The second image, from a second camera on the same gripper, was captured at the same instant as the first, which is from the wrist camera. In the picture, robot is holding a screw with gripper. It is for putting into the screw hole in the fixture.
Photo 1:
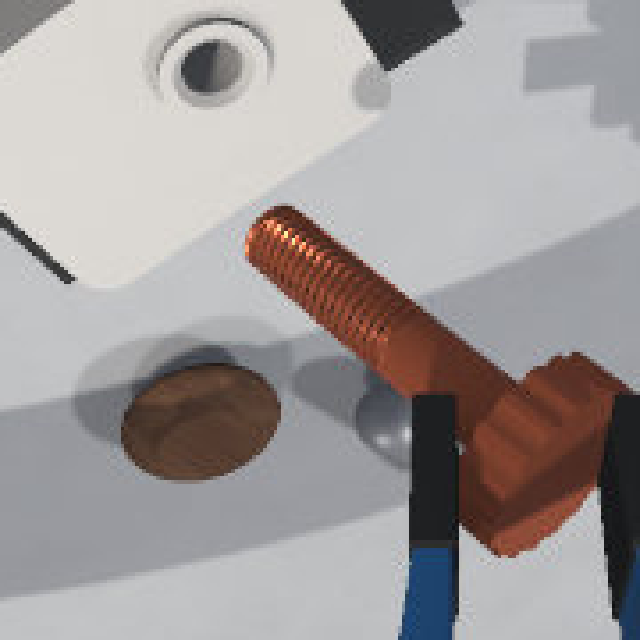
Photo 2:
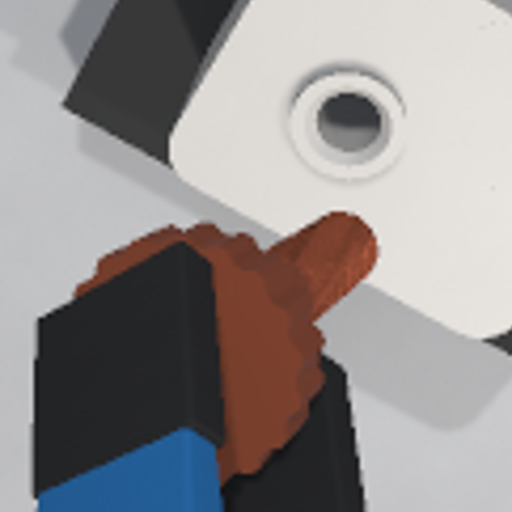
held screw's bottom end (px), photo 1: [271, 235]
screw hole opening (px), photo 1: [214, 72]
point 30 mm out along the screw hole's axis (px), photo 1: [247, 163]
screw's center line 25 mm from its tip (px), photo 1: [371, 317]
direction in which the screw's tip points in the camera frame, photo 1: [-0.73, -0.52, 0.45]
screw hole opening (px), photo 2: [348, 127]
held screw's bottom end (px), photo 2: [342, 248]
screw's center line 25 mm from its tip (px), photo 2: [291, 284]
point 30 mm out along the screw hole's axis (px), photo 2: [335, 206]
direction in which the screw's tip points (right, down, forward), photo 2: [0.38, -0.14, 0.91]
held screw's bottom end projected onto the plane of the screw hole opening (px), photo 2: [361, 119]
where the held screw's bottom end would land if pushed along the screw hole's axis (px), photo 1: [215, 85]
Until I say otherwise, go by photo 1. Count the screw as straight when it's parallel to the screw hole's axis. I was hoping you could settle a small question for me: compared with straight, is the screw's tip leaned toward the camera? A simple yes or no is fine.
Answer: Yes
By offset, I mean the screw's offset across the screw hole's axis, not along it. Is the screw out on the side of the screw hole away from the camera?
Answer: Yes
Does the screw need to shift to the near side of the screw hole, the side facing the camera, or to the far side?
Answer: near
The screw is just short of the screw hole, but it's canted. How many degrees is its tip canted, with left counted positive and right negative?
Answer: +22°
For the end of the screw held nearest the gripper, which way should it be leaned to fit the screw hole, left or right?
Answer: left
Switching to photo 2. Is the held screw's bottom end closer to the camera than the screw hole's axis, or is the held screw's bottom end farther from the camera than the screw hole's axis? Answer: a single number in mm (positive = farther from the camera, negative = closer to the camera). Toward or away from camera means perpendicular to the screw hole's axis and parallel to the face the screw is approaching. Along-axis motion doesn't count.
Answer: -2.0
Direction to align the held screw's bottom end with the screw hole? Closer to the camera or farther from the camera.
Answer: farther
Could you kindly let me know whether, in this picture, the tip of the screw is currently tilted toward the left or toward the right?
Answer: The tip is tilted toward the right.
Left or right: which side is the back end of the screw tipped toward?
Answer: Left
